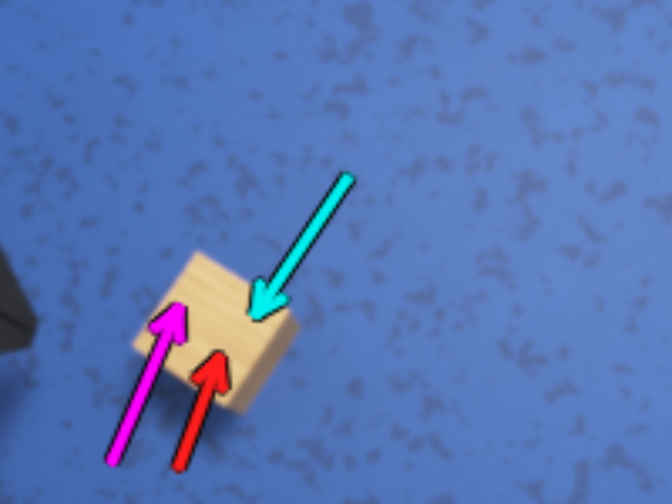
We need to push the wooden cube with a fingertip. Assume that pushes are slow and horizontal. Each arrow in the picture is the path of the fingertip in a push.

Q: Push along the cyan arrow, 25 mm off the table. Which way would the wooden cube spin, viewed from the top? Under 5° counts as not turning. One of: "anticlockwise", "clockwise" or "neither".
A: clockwise
